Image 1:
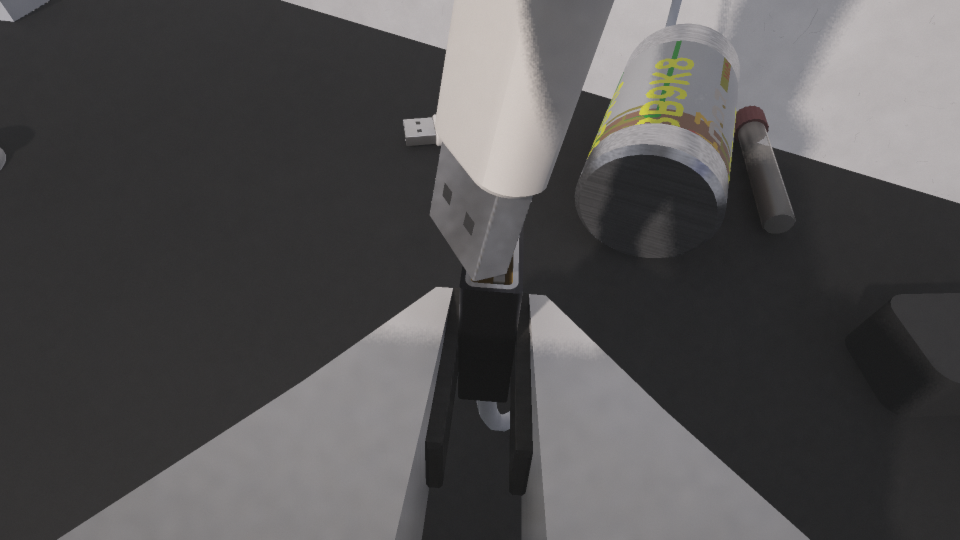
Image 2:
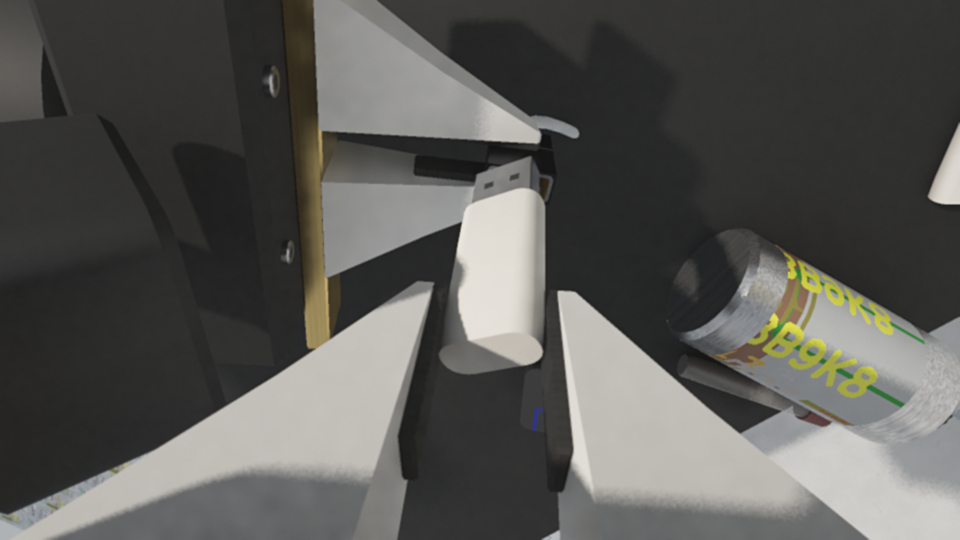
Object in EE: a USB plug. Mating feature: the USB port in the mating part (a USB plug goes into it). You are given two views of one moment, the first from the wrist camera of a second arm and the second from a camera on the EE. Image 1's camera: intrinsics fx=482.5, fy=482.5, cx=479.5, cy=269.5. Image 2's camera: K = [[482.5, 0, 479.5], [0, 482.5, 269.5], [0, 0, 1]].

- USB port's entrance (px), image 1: (494, 249)
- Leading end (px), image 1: (466, 243)
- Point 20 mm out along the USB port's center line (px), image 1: (506, 95)
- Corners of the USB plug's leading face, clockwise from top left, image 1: (428, 215), (460, 210), (507, 274), (473, 283)
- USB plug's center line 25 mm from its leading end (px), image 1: (521, 21)
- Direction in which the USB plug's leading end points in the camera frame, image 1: [-0.20, 0.70, 0.68]
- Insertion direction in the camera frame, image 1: [-0.04, 0.73, 0.68]
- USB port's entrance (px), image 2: (518, 184)
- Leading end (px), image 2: (507, 173)
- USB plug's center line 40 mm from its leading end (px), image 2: (492, 331)
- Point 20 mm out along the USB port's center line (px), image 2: (518, 233)
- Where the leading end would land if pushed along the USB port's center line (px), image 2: (508, 167)
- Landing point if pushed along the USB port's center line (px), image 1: (465, 262)

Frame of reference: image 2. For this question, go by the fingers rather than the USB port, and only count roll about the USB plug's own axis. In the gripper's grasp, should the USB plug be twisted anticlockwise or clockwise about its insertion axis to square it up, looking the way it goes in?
Clockwise

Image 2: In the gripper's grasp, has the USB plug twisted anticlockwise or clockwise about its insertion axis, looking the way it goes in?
Anticlockwise

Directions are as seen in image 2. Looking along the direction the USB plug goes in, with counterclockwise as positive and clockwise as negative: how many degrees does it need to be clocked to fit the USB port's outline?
-32.7°

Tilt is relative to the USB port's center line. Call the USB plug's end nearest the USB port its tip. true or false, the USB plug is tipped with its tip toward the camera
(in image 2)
true

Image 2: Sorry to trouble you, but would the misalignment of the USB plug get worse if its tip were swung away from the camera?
No

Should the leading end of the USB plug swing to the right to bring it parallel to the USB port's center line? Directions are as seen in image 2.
No

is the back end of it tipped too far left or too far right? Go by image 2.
left

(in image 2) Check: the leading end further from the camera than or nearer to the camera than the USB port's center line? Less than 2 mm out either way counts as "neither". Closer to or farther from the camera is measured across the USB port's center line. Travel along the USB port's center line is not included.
Nearer

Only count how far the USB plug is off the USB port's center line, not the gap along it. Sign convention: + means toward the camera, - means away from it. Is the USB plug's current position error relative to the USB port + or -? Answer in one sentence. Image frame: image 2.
The error is +.
